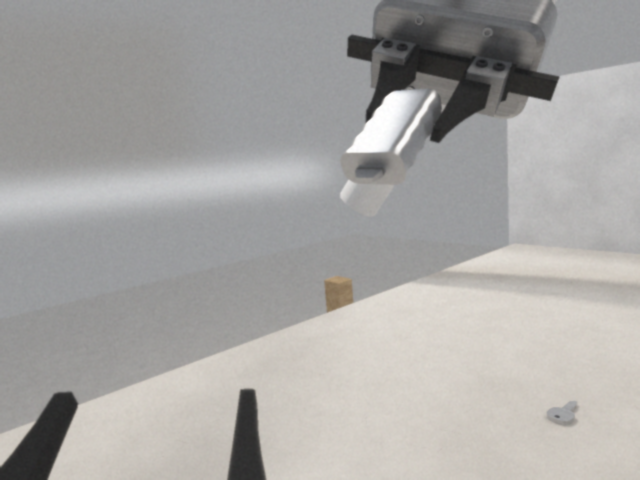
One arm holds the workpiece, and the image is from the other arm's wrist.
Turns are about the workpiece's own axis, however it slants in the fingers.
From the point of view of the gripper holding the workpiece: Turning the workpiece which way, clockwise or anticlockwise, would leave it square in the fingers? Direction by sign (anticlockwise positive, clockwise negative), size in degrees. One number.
17
